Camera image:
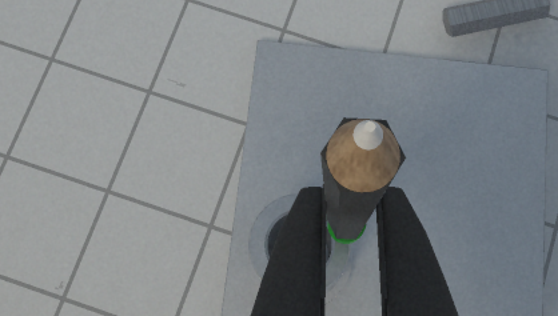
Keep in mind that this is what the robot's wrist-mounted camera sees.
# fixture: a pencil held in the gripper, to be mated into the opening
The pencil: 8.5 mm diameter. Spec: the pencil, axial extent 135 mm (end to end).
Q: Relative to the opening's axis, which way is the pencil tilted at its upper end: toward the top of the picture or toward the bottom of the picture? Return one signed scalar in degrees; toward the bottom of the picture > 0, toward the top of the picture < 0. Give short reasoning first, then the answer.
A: Leading end at [346, 225]
50 mm back along its center line: [350, 208]
If it were straight, that would be at [358, 188]
The difference has a component of 19.7 px toward the bottom of the picture
At about 5.71 px/mm, that's 19.7 / 5.71 = 3.5 mm
Its upper end leans asin(3.5 / 50) = 4° that way, so its leading end points toward the top of the picture
Answer: 4
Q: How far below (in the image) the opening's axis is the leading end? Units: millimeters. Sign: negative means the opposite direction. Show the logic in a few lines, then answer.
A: Leading end at [346, 225], opening at [299, 244]
Gap along the axis ≈ 5.4 mm
Pushed straight in, it lands at [345, 228]
Its miss has a component of 15.8 px toward the top of the picture
Scale that way ≈ 4.3 px/mm
Offset = 15.8 / 4.3 = 3.7 mm
Answer: -3.7
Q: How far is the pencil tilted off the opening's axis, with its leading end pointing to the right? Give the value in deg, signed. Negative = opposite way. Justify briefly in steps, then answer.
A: Leading end at [346, 225]
50 mm back along its center line: [350, 208]
If it were straight, that would be at [358, 188]
The difference has a component of 8.7 px to the left
At about 5.7 px/mm, that's 8.7 / 5.7 = 1.5 mm
Its upper end leans asin(1.5 / 50) = 2° that way, so its leading end points to the right
Answer: 2
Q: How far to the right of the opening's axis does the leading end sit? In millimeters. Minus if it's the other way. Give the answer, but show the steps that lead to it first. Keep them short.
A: Leading end at [346, 225], opening at [299, 244]
Gap along the axis ≈ 5.4 mm
Pushed straight in, it lands at [345, 228]
Its miss has a component of 45.3 px to the right
Scale that way ≈ 4.25 px/mm
Offset = 45.3 / 4.25 = 10.7 mm
Answer: 10.7
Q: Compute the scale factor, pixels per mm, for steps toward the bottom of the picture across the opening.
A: 4.3
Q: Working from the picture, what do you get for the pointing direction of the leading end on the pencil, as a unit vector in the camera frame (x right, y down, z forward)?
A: [0.00, 0.24, 0.97]
